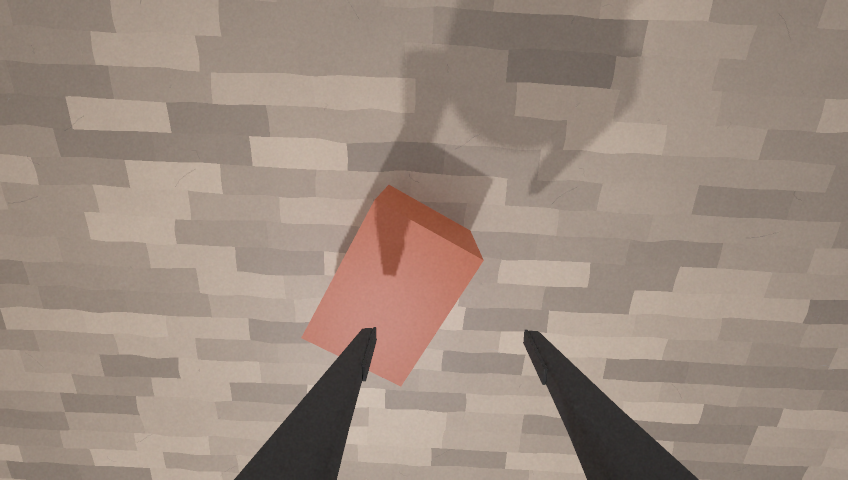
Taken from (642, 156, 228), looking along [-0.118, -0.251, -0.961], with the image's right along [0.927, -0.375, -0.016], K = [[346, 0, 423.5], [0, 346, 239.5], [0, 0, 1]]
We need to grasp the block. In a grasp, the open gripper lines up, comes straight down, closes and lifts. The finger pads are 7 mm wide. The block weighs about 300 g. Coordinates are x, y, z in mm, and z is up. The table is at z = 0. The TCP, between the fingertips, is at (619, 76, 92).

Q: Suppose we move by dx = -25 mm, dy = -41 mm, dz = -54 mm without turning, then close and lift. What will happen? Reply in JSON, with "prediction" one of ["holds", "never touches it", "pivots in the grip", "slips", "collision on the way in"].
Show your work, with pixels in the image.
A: Open fingertips: (380, 354) and (483, 356)
Their height above the table: 38 mm
Way in: a finger hits the block at (374, 373).
Answer: {"prediction": "collision on the way in"}
